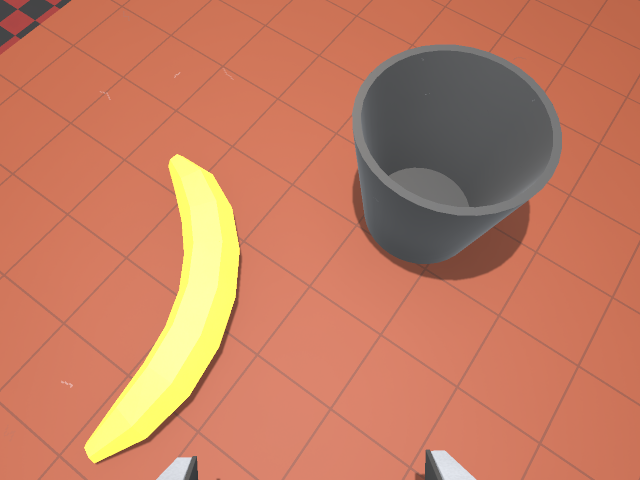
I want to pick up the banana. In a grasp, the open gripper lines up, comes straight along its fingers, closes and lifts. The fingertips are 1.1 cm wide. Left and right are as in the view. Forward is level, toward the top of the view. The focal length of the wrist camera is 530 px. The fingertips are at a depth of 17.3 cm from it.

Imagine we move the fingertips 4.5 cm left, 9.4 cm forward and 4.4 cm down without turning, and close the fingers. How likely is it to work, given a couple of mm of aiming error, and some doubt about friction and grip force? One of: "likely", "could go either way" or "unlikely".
likely

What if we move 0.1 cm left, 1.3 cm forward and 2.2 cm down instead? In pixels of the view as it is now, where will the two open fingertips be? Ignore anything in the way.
(208, 433) and (406, 428)

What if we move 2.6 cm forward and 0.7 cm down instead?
(208, 393) and (415, 388)
